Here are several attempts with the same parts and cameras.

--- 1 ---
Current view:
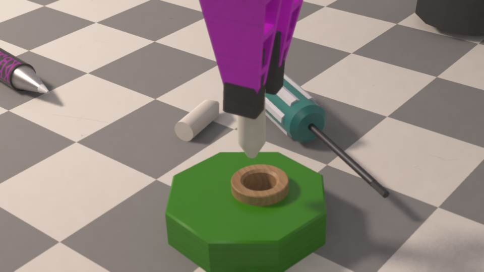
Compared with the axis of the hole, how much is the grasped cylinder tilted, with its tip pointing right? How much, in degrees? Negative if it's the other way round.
-0.8

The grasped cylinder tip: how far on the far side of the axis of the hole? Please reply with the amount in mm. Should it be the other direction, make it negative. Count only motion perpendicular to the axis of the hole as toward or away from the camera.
-5.0

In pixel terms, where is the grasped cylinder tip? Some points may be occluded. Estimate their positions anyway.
x=251, y=155

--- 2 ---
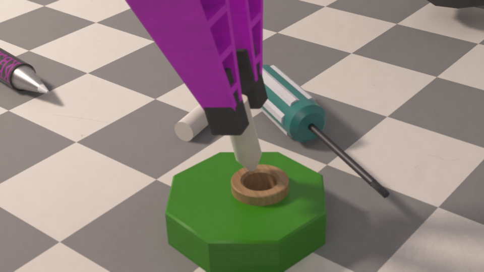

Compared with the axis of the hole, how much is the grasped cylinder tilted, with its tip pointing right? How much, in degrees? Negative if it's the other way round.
+11.6

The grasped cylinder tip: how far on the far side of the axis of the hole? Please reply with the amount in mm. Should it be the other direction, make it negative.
+4.9

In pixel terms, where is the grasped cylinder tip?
x=252, y=168

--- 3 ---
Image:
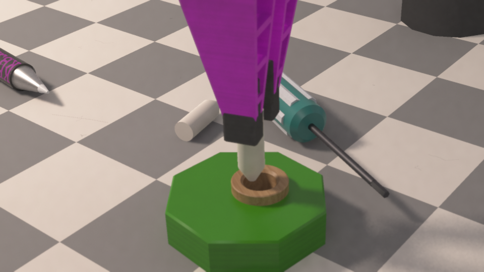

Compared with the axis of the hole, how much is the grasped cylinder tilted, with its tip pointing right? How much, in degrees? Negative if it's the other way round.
+0.4

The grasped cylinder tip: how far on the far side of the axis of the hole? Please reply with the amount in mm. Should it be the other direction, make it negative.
+0.4

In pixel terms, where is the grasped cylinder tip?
x=252, y=179

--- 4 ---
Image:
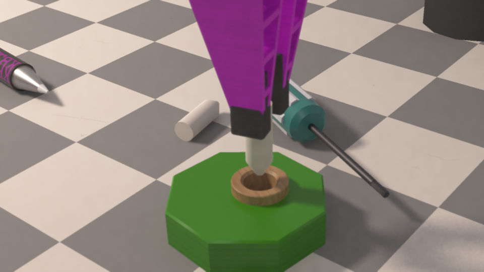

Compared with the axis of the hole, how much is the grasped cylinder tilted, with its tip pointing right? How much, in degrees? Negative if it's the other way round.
0.0

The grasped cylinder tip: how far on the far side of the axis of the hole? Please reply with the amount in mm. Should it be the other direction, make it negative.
0.0

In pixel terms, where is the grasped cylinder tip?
x=259, y=173

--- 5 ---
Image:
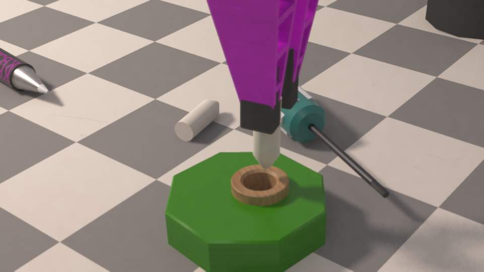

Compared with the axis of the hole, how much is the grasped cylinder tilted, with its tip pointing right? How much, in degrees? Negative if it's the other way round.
-1.7

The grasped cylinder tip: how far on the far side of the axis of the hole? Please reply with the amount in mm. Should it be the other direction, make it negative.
+1.9

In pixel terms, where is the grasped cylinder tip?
x=266, y=166

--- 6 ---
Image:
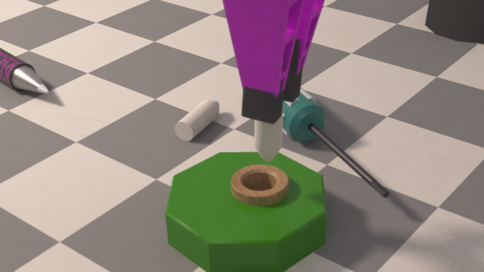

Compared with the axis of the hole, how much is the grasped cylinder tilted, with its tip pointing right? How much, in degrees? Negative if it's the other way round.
-1.8

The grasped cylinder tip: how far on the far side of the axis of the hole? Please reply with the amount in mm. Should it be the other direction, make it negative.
-0.9

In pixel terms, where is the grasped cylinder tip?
x=267, y=159

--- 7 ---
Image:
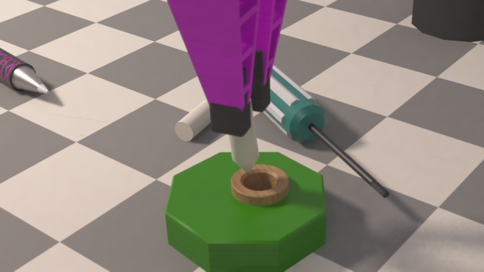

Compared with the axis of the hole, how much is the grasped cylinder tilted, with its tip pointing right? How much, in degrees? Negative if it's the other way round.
+5.9

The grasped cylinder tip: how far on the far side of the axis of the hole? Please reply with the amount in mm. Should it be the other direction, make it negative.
+0.5

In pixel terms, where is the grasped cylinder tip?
x=247, y=169

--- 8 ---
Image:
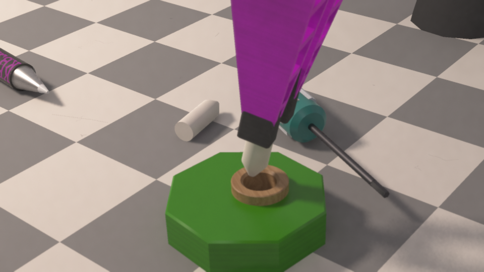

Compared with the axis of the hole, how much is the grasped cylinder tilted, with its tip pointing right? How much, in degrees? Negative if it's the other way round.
-11.7

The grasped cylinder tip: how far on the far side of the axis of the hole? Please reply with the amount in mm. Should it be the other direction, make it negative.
+3.2

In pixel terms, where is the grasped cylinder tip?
x=251, y=174
